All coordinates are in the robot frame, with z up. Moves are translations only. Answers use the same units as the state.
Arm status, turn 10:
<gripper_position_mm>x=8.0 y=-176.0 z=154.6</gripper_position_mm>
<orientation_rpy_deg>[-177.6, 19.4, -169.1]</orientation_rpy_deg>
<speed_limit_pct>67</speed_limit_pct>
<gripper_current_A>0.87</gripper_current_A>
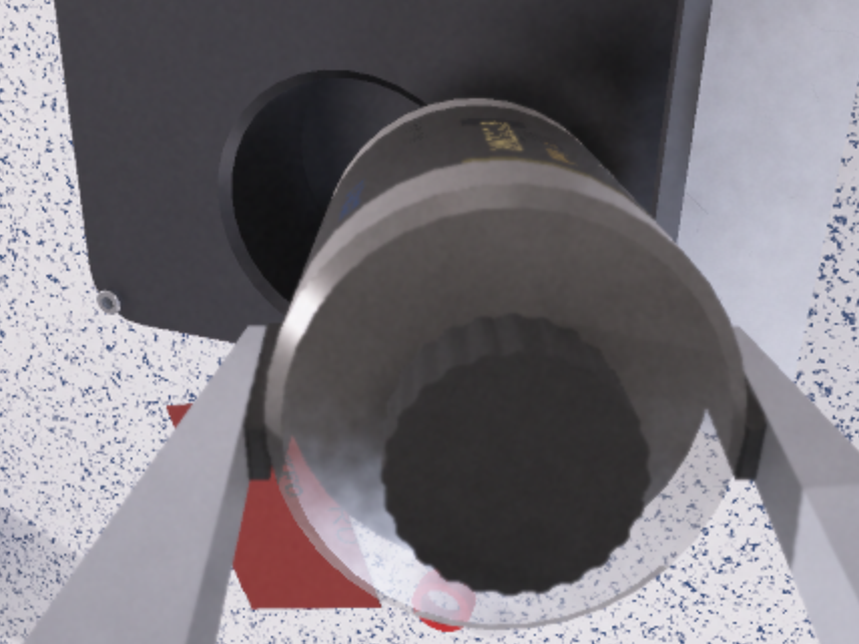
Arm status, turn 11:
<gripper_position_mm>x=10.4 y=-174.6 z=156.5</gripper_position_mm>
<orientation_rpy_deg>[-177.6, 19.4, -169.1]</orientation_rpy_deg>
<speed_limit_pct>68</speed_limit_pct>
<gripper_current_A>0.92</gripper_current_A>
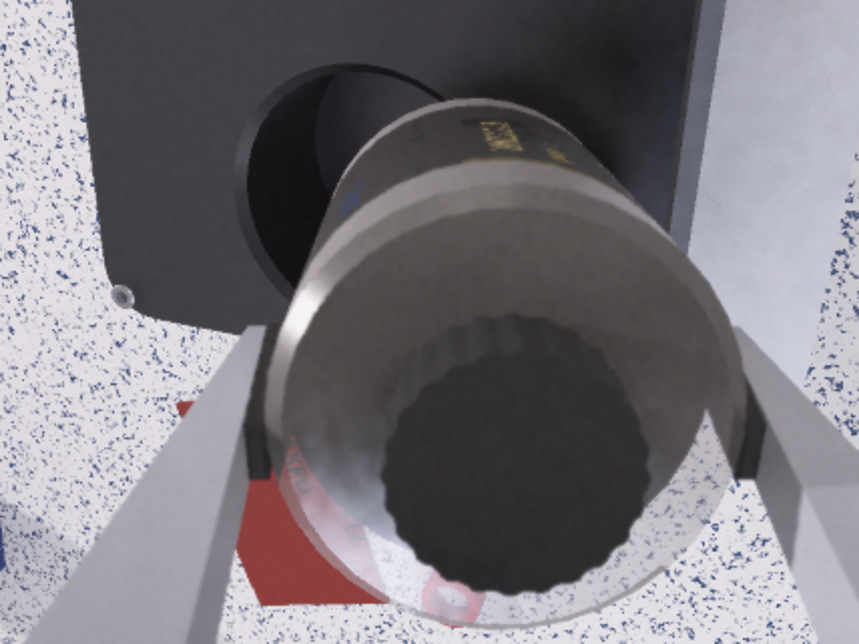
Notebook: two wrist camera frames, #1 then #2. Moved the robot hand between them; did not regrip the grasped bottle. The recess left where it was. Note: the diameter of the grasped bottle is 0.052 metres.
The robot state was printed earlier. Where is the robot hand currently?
x=10.4 y=-174.6 z=156.5
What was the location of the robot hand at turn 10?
x=8.0 y=-176.0 z=154.6
